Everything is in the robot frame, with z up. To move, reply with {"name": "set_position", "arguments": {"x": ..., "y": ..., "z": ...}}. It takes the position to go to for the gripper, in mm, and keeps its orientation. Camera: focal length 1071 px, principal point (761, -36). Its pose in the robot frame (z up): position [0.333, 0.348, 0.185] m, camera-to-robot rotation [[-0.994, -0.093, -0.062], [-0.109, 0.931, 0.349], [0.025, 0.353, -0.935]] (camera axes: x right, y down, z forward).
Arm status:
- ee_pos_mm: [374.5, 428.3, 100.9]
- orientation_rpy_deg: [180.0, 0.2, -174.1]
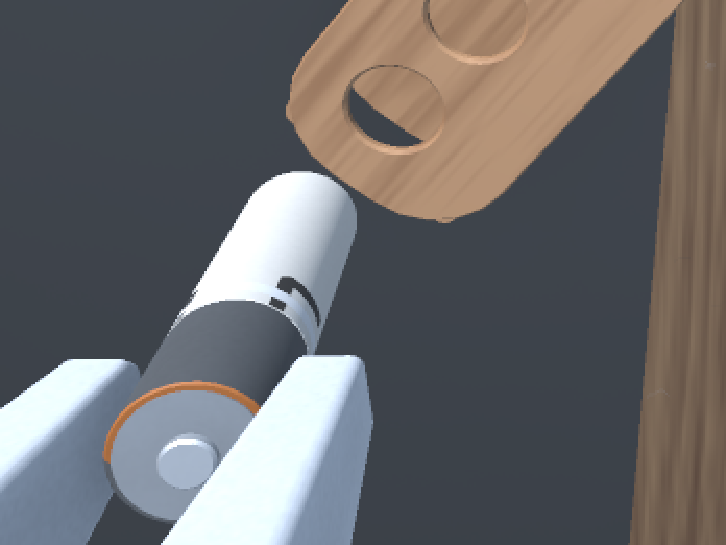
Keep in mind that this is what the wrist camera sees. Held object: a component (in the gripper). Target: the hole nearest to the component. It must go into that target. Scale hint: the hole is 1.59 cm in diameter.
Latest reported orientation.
[180.0, 0.2, -174.1]

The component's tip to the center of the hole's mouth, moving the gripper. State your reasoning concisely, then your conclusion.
Now at [374.5, 428.3, 100.9]
Move by [-1.8, 2.6, -36.1]
x: 374.5 - 1.8 = 372.7
y: 428.3 + 2.6 = 430.9
z: 100.9 - 36.1 = 64.8
=> {"name": "set_position", "arguments": {"x": 372.7, "y": 430.9, "z": 64.8}}
